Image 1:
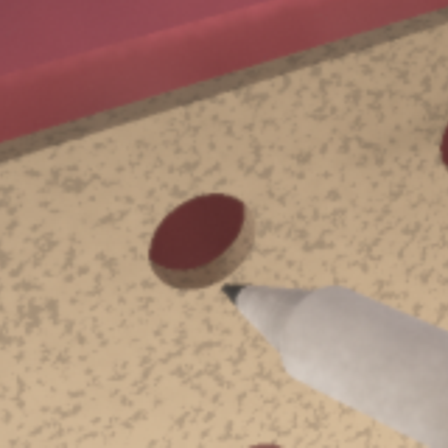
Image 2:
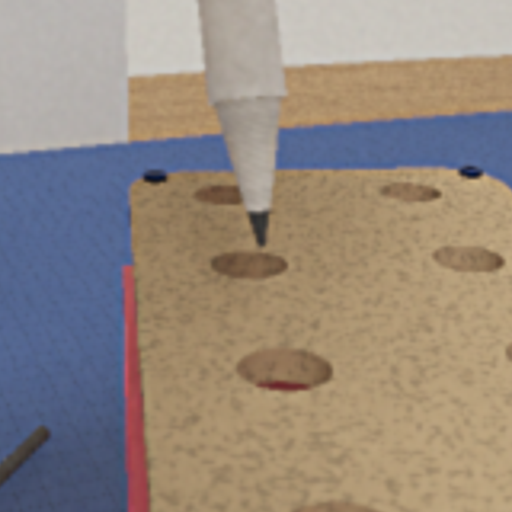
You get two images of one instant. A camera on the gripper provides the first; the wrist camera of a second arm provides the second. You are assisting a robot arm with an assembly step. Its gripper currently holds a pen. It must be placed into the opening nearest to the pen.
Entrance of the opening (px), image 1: (203, 241)
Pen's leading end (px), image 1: (225, 287)
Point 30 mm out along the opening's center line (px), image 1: (271, 370)
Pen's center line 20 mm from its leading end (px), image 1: (332, 337)
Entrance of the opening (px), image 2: (284, 368)
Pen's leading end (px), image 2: (262, 247)
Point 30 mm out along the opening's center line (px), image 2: (293, 146)
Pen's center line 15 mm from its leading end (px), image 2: (249, 126)
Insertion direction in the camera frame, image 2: [0.00, 0.94, 0.33]
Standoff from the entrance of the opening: 17.5 mm
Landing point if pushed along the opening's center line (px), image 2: (257, 373)
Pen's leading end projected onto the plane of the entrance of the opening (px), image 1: (189, 218)

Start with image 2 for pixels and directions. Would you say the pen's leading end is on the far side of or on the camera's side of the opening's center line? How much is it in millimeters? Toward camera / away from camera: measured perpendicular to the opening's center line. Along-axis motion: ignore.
1.7 mm to the camera's side

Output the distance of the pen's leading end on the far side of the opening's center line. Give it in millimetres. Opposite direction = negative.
-1.7

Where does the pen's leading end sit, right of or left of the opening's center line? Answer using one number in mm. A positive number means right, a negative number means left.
-3.5

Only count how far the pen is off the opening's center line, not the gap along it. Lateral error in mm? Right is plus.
-3.5 mm

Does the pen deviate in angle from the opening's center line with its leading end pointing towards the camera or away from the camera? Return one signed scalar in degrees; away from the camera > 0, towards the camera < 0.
-18

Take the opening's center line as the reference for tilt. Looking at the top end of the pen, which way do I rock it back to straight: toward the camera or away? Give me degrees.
Toward the camera, 18°

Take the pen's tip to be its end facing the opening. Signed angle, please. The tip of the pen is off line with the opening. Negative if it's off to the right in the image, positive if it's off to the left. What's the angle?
-7°

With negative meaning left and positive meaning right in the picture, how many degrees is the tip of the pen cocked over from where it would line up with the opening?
7°
